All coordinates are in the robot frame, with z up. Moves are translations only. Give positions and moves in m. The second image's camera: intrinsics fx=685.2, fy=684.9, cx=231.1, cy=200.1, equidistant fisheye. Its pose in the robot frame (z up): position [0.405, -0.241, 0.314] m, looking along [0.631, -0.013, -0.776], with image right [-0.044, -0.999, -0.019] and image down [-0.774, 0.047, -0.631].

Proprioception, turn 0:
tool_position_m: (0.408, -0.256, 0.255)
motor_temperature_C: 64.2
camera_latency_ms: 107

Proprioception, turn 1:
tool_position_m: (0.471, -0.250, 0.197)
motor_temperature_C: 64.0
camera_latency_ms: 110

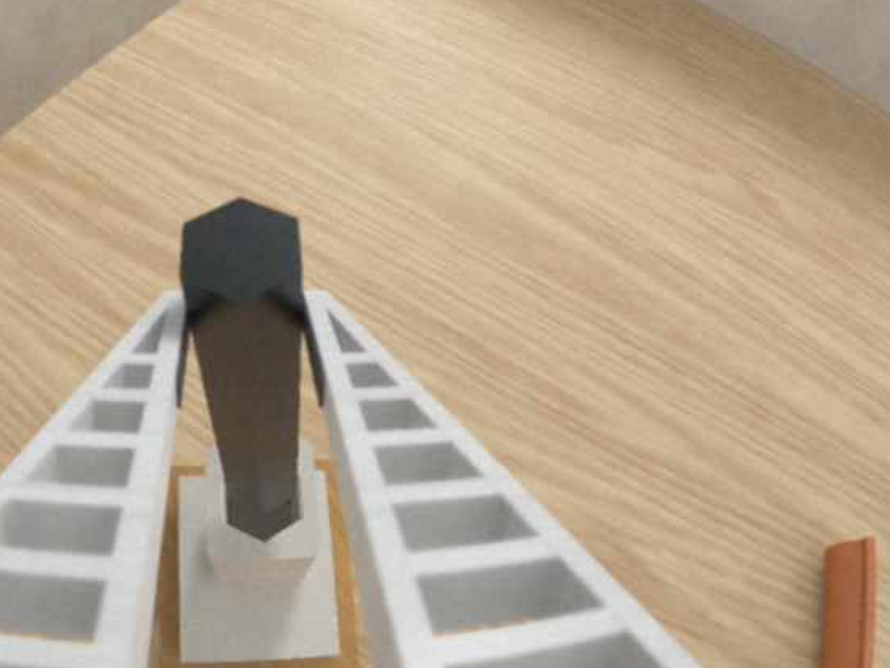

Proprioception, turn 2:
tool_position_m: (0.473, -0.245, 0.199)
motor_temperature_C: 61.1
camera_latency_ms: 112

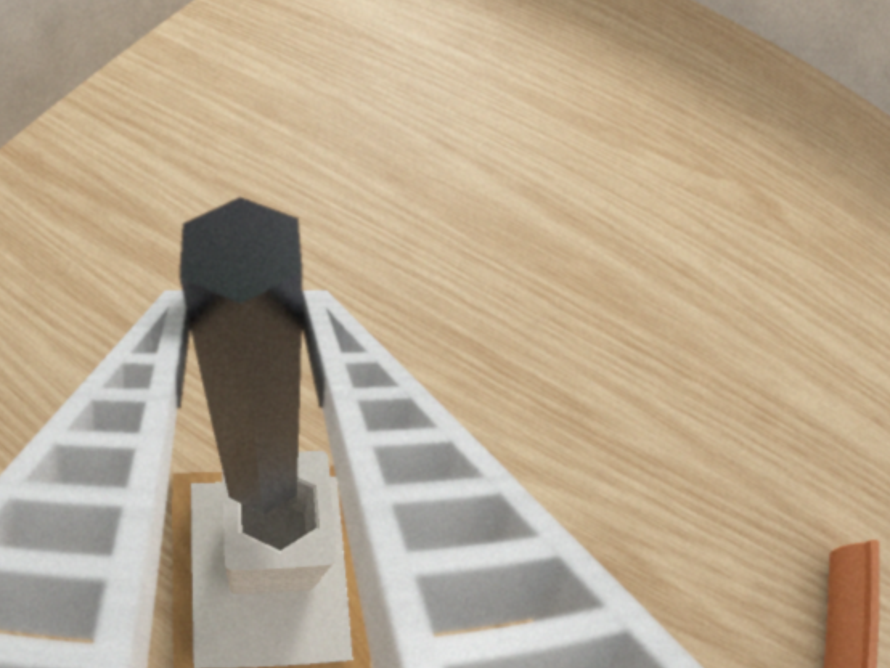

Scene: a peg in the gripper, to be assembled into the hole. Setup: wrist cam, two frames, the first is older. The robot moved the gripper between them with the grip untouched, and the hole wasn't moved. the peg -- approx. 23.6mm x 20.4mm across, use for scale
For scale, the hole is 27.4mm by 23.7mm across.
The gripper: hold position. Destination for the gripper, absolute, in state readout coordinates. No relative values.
(0.473, -0.245, 0.199)
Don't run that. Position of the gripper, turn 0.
(0.408, -0.256, 0.255)
